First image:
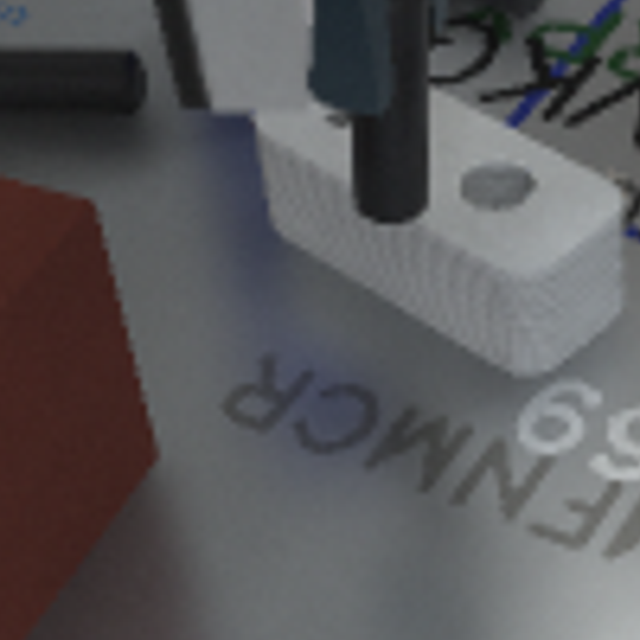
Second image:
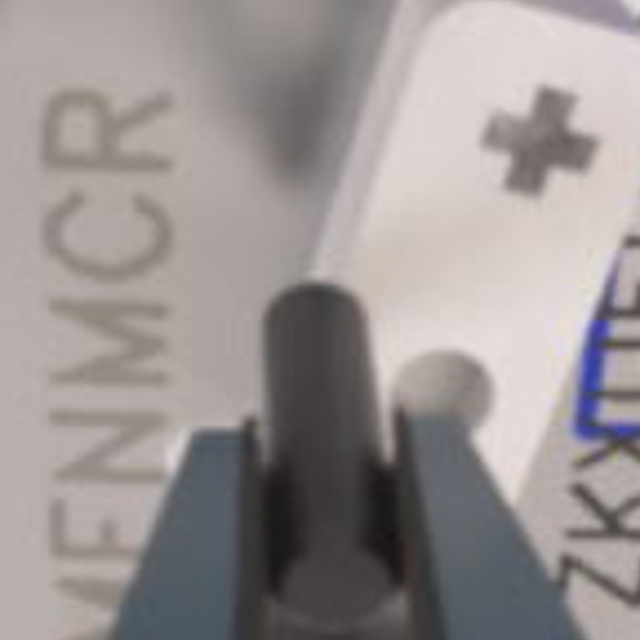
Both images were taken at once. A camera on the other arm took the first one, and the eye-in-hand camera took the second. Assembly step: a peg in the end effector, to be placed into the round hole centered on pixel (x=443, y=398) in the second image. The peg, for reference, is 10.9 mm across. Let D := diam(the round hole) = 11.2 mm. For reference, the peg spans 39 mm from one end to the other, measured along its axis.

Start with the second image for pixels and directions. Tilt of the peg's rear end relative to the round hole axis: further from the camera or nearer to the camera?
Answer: Further

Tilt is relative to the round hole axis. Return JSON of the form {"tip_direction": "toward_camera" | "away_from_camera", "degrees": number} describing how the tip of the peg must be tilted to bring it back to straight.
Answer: {"tip_direction": "away_from_camera", "degrees": 5}

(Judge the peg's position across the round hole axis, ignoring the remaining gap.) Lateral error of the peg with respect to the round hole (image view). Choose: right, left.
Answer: Left

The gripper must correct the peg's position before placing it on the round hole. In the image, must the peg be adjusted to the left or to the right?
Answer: To the right

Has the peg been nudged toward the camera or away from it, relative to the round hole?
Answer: Toward it

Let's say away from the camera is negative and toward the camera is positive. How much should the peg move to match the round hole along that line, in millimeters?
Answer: -12.2 mm
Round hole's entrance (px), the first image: x=496, y=183
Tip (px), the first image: x=391, y=206
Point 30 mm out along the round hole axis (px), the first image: x=484, y=13
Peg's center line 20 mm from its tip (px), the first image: x=389, y=96
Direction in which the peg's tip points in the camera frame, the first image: [-0.07, 0.65, 0.76]
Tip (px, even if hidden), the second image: x=314, y=321
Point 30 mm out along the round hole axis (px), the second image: x=480, y=573
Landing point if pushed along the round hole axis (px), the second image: x=313, y=310
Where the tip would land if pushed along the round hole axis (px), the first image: x=393, y=219

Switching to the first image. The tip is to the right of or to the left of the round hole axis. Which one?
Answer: Left
